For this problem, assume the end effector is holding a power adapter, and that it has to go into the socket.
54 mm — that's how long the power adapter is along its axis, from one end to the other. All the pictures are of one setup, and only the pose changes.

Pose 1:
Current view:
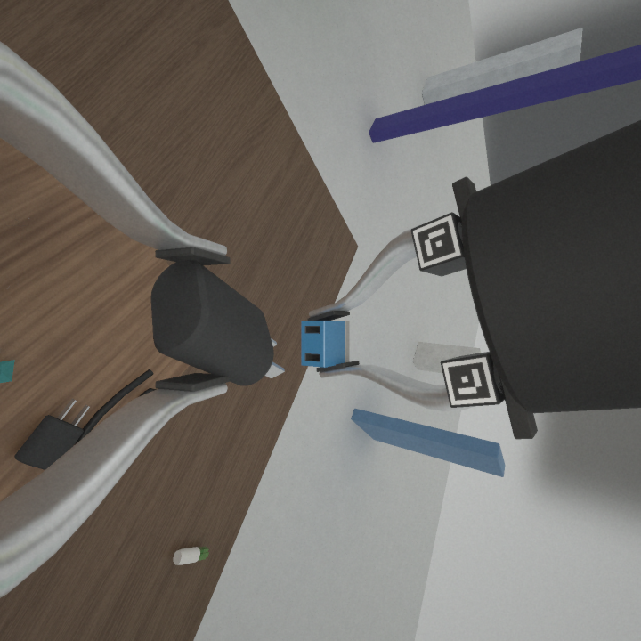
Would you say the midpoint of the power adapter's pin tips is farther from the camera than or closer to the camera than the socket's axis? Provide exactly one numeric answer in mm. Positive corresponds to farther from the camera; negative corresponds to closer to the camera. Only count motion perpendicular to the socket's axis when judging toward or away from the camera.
3.6
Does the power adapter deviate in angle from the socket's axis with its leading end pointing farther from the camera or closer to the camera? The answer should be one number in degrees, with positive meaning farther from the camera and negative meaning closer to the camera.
10
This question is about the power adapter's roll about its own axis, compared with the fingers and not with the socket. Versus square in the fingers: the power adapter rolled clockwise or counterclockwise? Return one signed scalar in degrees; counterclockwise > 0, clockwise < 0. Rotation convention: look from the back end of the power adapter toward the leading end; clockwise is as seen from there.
30
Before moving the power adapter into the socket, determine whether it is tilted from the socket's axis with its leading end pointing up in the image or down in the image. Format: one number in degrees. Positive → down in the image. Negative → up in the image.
22
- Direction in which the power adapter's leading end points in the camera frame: [0.41, 0.40, 0.82]
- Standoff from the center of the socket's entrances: 23.0 mm

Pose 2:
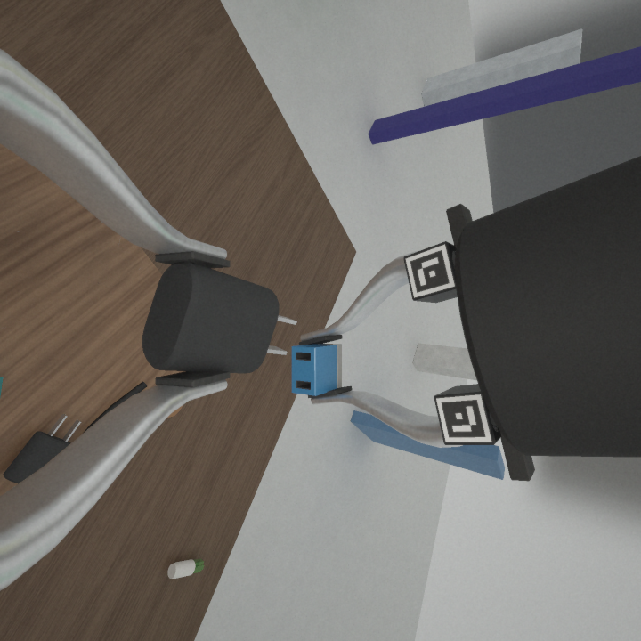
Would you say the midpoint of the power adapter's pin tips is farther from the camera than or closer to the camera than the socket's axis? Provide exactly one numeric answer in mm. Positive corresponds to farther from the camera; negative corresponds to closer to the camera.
-4.4
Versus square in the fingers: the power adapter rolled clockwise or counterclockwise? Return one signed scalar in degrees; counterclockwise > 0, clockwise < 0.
-16
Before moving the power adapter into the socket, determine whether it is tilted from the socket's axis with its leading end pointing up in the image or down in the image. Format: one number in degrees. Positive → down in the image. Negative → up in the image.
9
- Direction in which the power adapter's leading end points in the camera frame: [0.54, 0.15, 0.83]
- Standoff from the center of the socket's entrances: 13.9 mm

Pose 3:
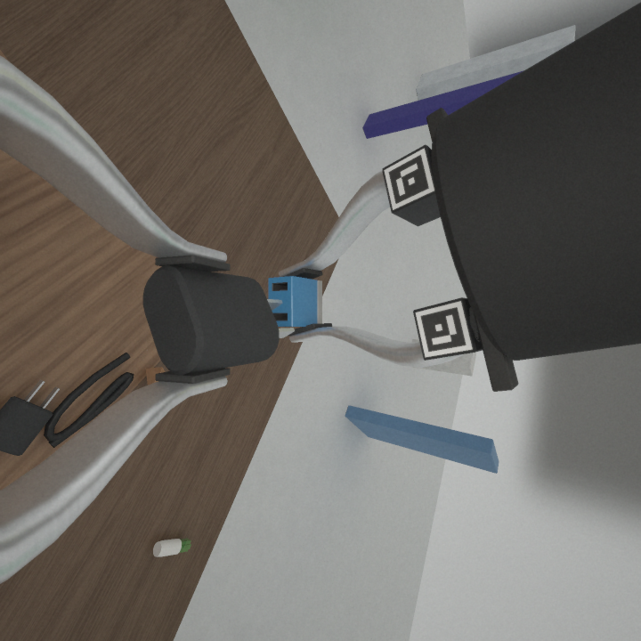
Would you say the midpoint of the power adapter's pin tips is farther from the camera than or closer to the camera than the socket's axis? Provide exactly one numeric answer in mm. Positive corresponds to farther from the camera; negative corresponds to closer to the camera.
-4.1
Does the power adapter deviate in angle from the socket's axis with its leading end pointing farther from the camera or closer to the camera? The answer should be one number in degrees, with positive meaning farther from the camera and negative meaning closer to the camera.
2
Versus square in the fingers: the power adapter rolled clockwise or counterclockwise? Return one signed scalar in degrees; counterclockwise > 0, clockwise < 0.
27
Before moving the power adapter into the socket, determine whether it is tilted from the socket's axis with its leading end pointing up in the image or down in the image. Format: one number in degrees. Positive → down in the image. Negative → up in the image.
0
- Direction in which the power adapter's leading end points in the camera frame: [0.50, -0.01, 0.87]
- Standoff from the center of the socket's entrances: 2.5 mm

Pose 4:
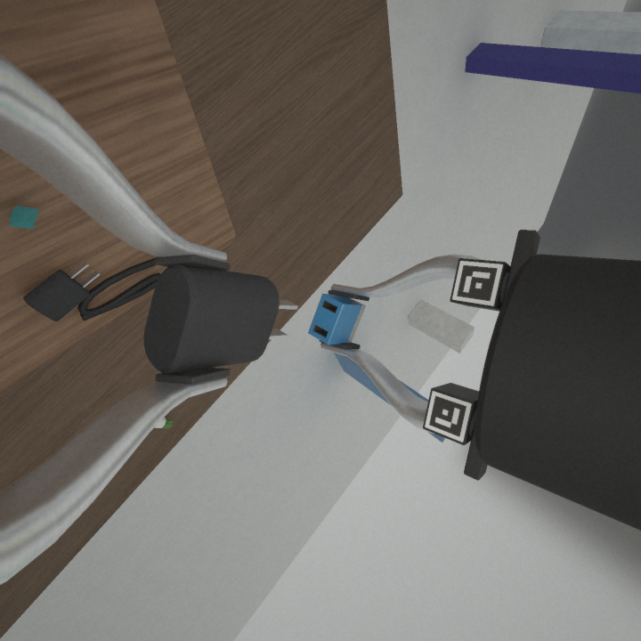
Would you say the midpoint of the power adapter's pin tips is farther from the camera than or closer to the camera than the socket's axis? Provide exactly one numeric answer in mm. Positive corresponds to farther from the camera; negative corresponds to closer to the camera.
-0.2
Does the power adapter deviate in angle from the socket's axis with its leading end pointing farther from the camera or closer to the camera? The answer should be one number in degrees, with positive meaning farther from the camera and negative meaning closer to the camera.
0
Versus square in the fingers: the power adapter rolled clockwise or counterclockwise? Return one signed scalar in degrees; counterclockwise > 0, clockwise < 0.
-24
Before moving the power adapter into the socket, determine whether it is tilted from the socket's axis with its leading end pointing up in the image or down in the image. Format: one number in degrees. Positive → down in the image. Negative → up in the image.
0
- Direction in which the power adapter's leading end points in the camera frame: [0.55, -0.01, 0.83]
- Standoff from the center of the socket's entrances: 28.6 mm

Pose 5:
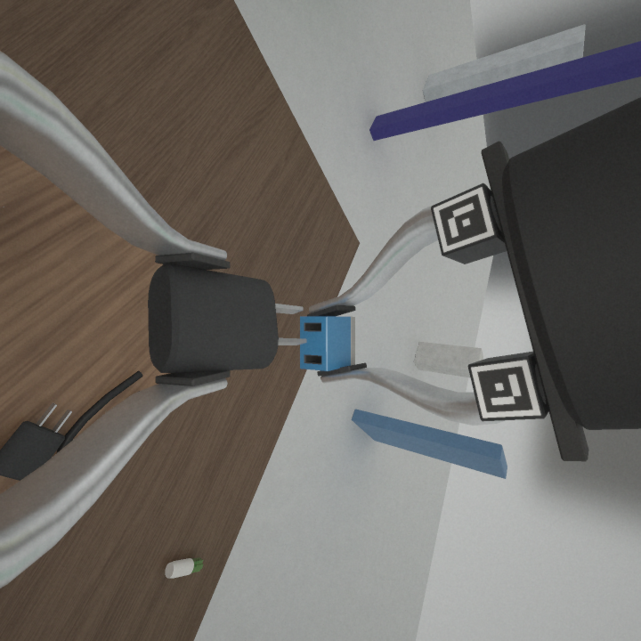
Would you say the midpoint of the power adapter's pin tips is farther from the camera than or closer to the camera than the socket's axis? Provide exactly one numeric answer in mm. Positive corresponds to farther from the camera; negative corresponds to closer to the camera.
3.7
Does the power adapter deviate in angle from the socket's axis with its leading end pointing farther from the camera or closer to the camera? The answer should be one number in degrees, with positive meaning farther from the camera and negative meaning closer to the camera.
-12
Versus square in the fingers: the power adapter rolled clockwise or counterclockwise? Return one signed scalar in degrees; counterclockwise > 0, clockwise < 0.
13
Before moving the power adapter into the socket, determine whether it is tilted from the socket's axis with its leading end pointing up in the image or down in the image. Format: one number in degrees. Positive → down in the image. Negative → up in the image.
5
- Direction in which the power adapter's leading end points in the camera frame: [0.70, 0.06, 0.71]
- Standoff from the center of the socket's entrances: 2.5 mm
